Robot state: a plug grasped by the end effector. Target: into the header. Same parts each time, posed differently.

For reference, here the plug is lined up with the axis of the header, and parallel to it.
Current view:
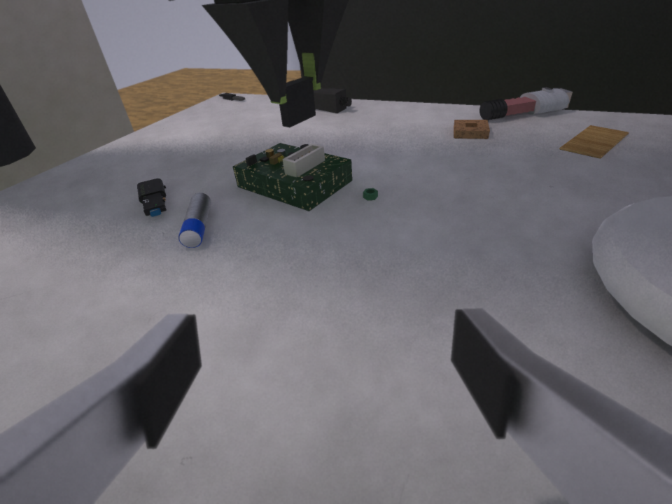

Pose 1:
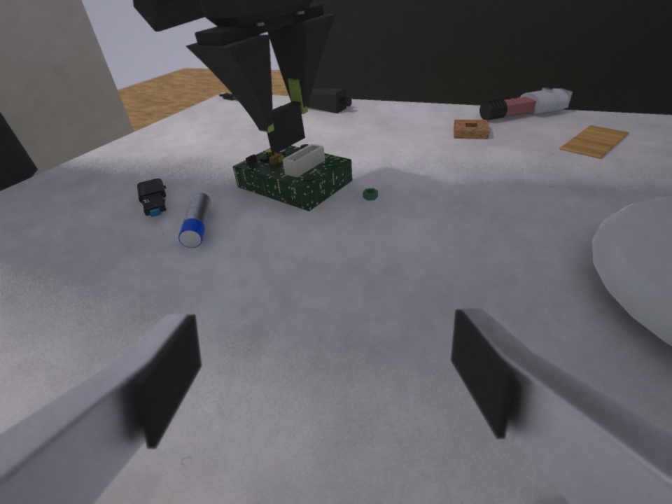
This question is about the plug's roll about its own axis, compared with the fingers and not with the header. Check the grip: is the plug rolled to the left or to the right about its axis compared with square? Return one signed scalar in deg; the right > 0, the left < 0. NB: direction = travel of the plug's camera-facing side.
-4

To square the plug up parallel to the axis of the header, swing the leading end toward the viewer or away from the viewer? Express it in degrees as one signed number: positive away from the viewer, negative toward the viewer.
-2
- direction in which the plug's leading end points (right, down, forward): [0.10, 0.77, 0.63]

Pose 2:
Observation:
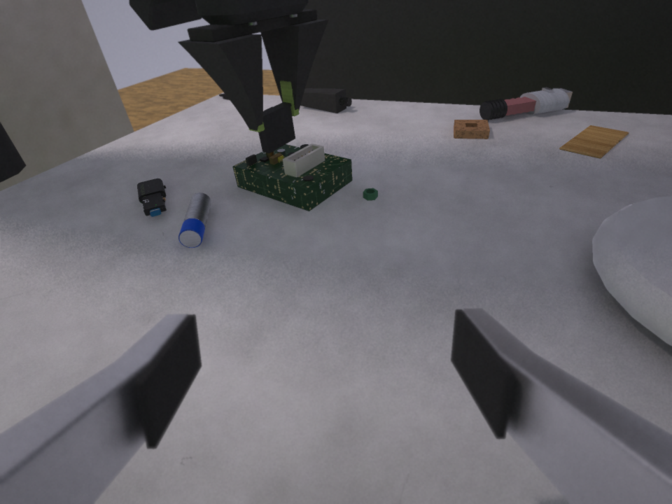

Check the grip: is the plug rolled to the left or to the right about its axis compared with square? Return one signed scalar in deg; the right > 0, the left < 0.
0

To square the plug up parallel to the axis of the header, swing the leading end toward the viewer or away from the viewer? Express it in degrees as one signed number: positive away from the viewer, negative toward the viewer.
-2
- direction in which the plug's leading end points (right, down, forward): [0.08, 0.77, 0.64]

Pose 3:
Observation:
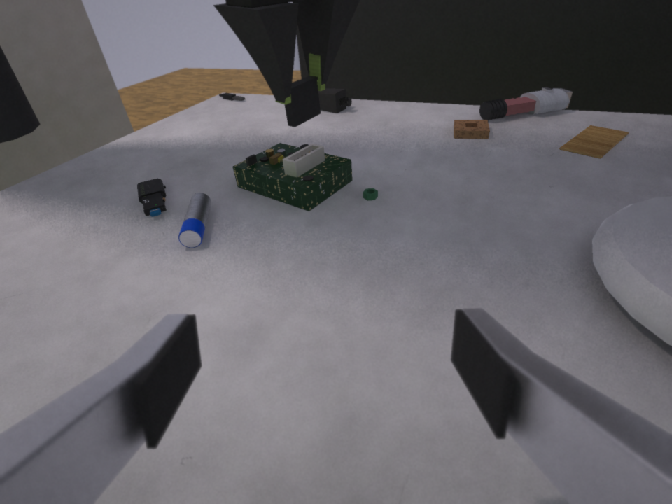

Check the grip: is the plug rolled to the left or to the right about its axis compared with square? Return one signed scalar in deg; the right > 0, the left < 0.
0

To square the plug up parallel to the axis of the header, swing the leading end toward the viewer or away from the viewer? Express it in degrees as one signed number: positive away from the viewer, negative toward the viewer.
-3
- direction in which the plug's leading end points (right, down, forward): [0.08, 0.76, 0.65]
